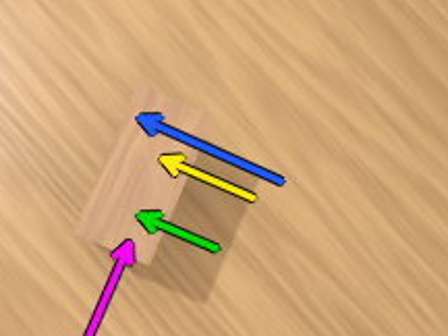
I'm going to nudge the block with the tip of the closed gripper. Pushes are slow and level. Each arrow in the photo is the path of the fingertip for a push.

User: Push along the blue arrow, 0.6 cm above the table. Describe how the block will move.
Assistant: It slides, and turns counterclockwise by about 50° (seen from above).

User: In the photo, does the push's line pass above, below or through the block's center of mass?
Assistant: Above it

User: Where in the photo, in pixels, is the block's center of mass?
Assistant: (142, 180)

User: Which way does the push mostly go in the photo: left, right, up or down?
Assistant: left

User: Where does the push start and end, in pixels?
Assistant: From (281, 181) to (141, 118)
